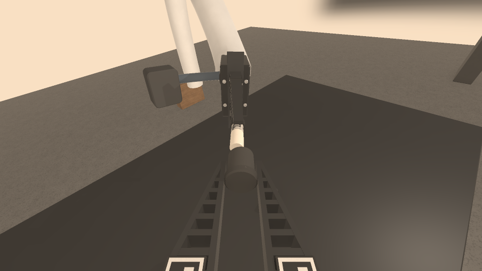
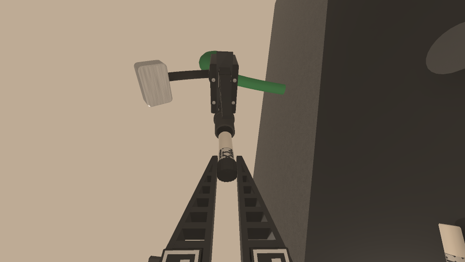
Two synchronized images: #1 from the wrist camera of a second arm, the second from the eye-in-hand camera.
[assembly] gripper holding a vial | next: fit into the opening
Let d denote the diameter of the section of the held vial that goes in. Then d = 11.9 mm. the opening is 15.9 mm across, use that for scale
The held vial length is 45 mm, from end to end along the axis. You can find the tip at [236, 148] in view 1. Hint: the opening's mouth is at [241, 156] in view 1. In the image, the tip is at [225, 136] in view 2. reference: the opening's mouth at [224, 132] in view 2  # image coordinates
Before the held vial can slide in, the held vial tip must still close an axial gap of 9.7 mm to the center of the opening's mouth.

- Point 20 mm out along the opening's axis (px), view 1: [241, 141]
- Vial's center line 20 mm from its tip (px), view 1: [237, 135]
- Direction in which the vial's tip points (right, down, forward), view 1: [0.00, 0.56, -0.83]
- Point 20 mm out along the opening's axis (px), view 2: [225, 146]
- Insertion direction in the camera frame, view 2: [-0.07, -0.60, 0.79]
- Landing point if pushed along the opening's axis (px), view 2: [224, 129]
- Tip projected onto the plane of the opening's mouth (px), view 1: [236, 156]
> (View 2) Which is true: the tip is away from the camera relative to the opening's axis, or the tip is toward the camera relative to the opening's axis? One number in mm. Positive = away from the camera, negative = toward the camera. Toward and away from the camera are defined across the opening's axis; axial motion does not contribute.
-4
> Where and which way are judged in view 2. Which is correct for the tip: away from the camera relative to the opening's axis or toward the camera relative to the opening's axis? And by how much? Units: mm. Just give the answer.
4 mm toward
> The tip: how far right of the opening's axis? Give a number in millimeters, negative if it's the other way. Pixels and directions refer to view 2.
0
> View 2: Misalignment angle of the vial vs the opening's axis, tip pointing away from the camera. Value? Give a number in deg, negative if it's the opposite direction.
0.0
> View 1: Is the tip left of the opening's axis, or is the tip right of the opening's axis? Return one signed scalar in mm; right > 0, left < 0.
-4
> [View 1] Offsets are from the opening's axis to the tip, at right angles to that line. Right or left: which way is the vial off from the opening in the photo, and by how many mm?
Left, 4 mm
